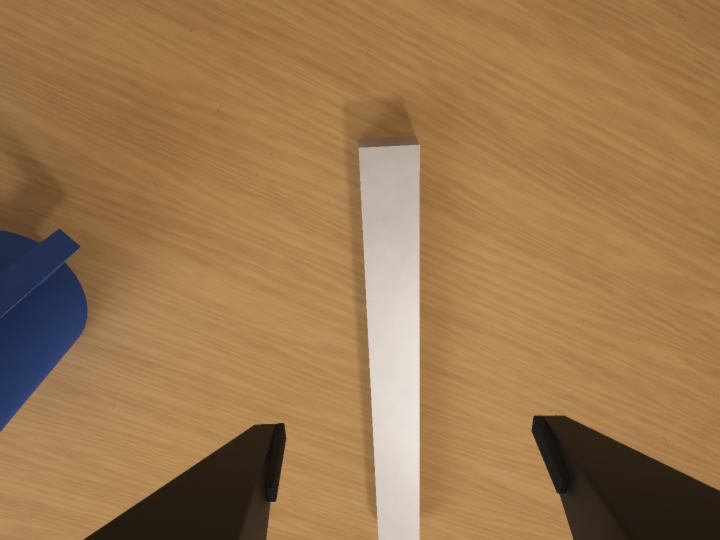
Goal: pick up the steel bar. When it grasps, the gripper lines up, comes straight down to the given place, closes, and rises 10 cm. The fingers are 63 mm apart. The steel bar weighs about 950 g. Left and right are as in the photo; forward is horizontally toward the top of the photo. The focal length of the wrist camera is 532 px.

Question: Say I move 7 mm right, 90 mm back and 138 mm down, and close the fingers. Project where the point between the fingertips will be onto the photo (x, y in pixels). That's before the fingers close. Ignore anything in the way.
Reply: (392, 375)

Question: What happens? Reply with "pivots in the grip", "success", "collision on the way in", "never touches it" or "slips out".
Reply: success
